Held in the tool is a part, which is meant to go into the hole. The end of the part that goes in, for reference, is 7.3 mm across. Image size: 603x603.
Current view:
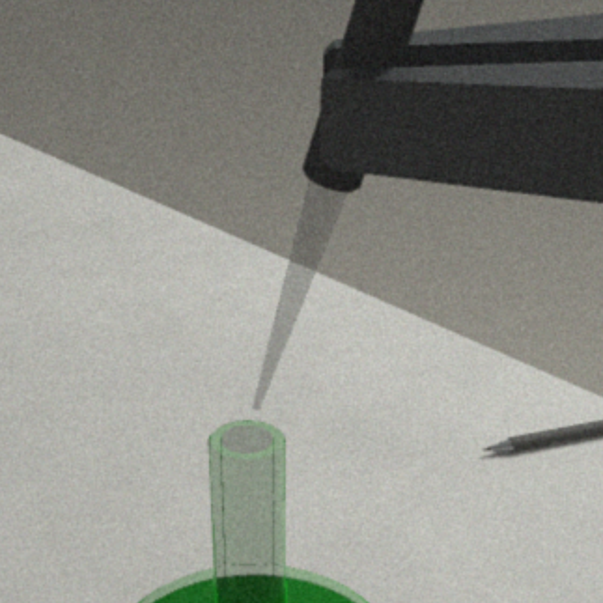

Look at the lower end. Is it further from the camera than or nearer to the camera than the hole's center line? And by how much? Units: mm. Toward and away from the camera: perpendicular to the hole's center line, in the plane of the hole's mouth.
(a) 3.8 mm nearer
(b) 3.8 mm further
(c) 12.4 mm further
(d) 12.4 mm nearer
a

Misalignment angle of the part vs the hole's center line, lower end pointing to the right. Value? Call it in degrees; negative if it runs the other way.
-17.6

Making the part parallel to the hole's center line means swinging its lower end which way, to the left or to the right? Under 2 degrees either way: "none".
right

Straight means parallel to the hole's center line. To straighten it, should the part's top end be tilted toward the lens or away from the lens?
Toward the lens, 5.4 degrees.
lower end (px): [255, 408]
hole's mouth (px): [246, 439]
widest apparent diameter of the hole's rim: 53 px
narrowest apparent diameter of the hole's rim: 28 px
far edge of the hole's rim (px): [246, 425]
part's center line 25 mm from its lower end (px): [294, 290]
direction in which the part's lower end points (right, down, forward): [-0.29, 0.83, 0.48]
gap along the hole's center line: 9.3 mm
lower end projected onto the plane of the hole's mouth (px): [256, 449]
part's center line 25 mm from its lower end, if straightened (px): [253, 290]
